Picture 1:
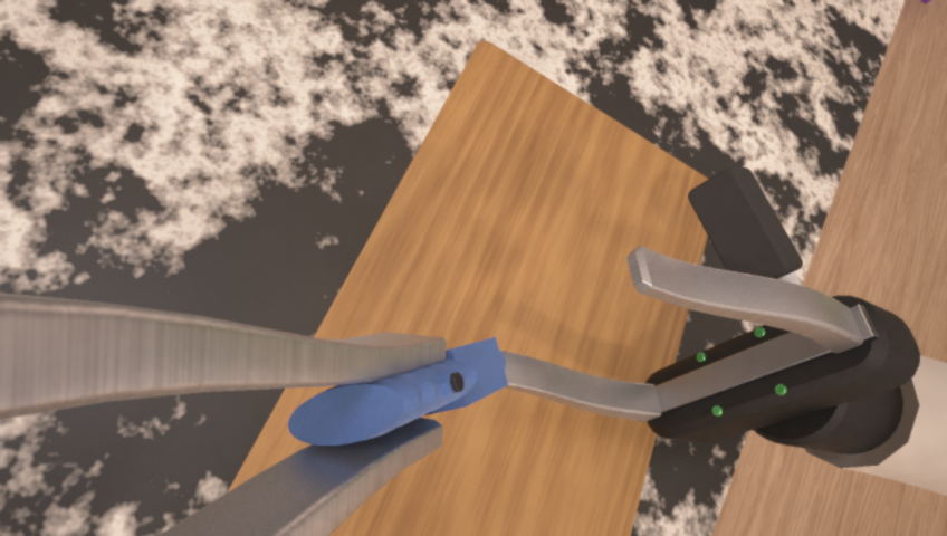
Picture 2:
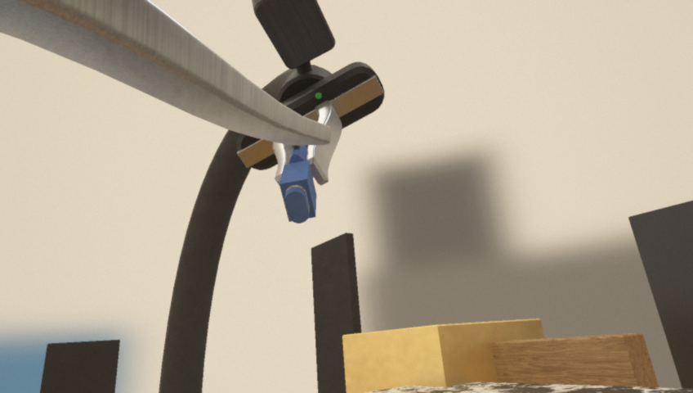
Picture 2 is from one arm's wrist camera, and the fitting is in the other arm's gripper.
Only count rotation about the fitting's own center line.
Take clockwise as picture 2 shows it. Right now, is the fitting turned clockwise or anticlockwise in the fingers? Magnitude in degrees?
clockwise, 18.5°
